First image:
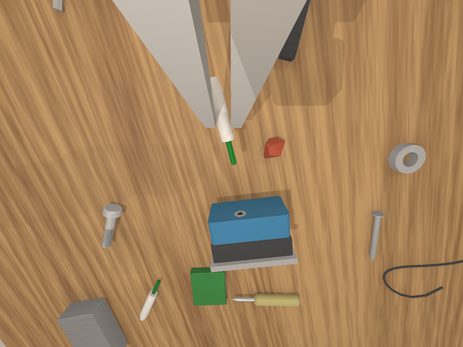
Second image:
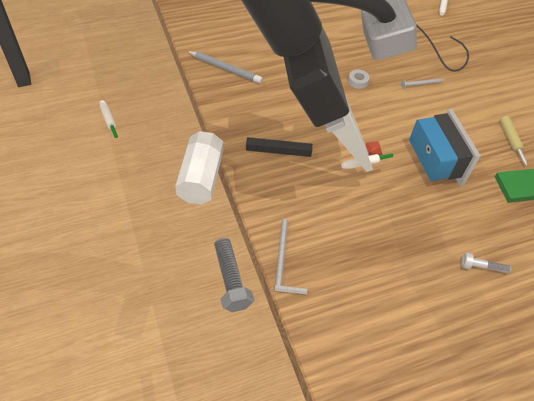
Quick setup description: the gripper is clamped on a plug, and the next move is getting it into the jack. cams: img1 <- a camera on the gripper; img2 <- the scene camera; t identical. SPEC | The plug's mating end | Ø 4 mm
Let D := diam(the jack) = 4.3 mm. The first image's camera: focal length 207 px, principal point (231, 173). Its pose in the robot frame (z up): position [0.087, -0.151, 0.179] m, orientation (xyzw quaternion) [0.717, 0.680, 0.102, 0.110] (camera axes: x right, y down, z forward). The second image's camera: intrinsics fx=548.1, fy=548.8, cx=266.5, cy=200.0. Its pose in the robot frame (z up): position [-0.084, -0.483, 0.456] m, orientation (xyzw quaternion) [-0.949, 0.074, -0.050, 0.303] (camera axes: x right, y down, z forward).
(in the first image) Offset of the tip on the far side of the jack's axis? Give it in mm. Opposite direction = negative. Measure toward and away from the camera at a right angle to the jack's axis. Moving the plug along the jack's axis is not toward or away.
0.1

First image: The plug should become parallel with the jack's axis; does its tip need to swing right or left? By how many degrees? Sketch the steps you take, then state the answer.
Tip at (234, 164)
50 mm back along its center line: (215, 90)
If it were straight, that would be at (224, 89)
The difference has a component of 9.3 px left
At about 1.58 px/mm, that's 9.3 / 1.58 = 5.9 mm
Its back end leans asin(5.9 / 50) = 7° that way, so its tip points right
Answer: left, 7 deg

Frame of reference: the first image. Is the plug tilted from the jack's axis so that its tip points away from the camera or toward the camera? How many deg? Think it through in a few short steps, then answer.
If it were straight, the plug would be seen about 75° from end-on
It's seen about 71° from end-on
Its back end leans 75 - 71 = 4° toward the camera, so its tip points away from the camera
Answer: away, 4 deg

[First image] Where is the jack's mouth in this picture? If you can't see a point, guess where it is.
(240, 213)

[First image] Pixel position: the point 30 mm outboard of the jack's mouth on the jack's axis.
(235, 176)

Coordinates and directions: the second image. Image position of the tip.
(392, 155)

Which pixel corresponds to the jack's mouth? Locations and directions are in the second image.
(428, 149)

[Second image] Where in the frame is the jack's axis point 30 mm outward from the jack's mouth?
(401, 153)

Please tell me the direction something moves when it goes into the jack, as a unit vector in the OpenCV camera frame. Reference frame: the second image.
[0.97, -0.17, 0.18]

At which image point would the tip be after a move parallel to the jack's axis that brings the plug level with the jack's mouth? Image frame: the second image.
(428, 149)

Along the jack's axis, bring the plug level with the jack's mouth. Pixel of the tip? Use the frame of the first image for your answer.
(240, 213)
